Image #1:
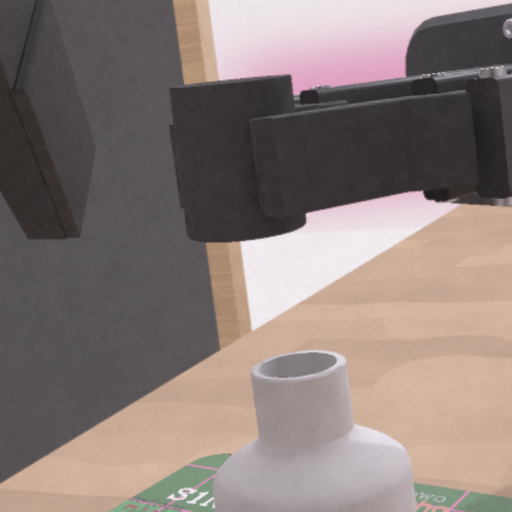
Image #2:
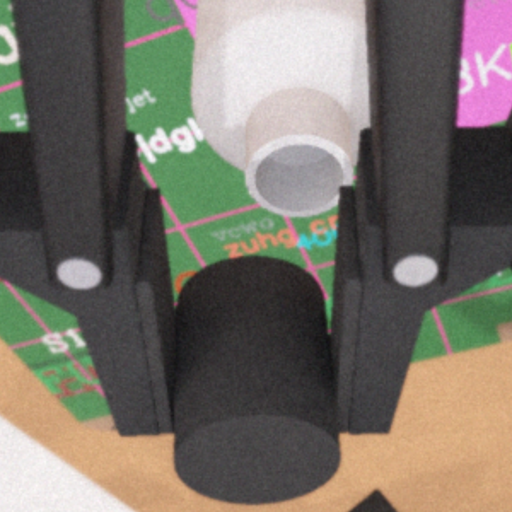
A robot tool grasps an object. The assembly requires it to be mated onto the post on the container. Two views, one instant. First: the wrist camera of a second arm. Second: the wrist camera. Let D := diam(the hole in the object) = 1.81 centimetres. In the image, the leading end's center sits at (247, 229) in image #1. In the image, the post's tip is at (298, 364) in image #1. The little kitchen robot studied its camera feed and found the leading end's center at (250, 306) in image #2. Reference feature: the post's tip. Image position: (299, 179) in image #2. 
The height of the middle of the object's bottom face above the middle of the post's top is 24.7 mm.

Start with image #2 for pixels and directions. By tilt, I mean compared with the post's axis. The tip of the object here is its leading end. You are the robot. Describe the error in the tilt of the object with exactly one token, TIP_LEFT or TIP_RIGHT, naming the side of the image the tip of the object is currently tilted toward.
TIP_LEFT

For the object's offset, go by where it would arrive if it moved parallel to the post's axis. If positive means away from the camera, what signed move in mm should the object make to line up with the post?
-2.3 mm

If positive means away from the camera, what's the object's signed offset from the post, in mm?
+2.3 mm
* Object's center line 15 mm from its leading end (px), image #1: (238, 147)
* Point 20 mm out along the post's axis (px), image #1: (284, 255)
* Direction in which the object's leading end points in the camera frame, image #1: [0.10, 0.99, 0.13]
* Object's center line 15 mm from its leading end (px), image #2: (254, 388)
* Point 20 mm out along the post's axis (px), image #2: (302, 271)
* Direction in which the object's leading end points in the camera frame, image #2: [-0.04, -0.79, 0.61]
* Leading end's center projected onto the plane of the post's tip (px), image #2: (251, 190)
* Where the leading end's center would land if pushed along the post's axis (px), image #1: (264, 360)
